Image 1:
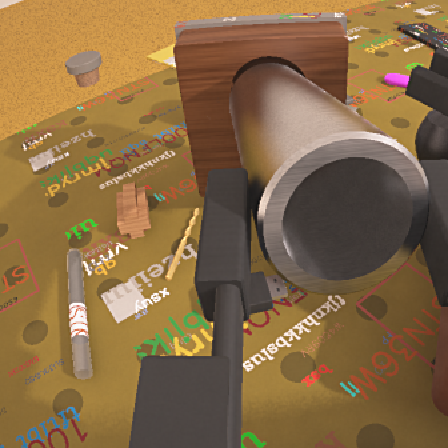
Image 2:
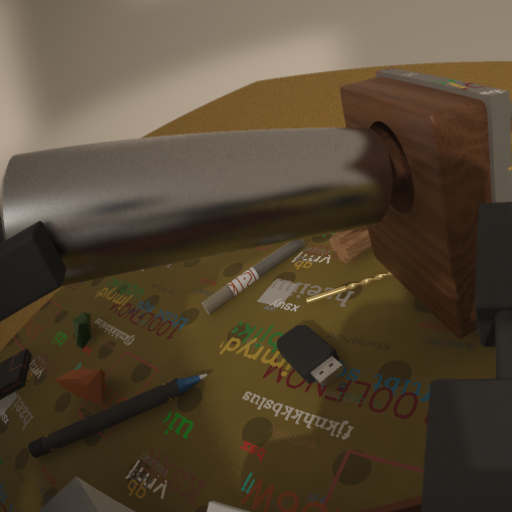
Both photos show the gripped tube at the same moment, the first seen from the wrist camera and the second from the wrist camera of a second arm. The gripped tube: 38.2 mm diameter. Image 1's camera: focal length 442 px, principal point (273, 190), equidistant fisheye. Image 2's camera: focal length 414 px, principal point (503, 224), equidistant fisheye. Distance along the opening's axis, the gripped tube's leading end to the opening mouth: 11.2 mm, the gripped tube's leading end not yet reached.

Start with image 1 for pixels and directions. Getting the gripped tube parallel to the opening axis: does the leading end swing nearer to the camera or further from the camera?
Nearer
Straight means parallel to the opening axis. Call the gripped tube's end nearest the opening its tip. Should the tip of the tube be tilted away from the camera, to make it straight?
No
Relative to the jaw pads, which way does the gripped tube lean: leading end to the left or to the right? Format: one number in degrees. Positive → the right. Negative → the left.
-8
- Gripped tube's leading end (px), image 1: (269, 103)
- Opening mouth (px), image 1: (269, 91)
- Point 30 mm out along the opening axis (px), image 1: (270, 124)
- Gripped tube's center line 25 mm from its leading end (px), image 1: (277, 114)
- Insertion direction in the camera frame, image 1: [-0.02, -0.65, 0.76]
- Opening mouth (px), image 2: (389, 168)
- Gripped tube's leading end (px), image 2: (363, 177)
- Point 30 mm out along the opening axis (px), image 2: (319, 194)
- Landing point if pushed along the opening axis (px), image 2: (389, 168)
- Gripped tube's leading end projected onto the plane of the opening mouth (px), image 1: (269, 91)
